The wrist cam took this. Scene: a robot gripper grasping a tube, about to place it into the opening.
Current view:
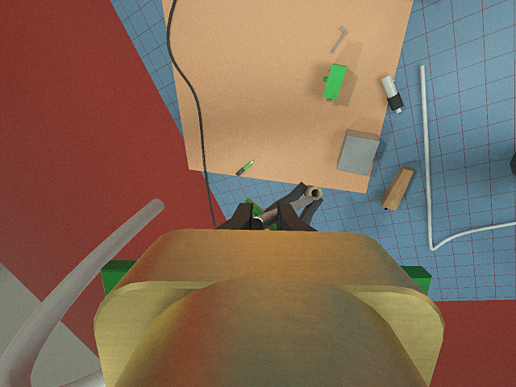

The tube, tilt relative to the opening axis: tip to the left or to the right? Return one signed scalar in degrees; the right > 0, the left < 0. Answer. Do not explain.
22

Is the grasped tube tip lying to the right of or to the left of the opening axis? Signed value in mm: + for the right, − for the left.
-7.2

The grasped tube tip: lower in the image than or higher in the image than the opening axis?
lower

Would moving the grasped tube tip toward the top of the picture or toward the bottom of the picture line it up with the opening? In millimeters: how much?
5.3 mm up

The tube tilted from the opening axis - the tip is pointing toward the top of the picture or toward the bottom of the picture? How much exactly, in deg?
0°

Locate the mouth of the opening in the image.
(315, 193)

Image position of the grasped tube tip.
(309, 199)

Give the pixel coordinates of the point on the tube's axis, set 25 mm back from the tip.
(304, 201)

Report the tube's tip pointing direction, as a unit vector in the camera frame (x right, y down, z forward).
[0.36, -0.05, 0.93]

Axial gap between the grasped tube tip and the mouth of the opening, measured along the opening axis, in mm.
Unclear from nearly end-on: roughly 0 to 16 mm. A side view would settle it.

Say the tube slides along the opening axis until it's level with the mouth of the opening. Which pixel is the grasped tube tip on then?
(308, 198)
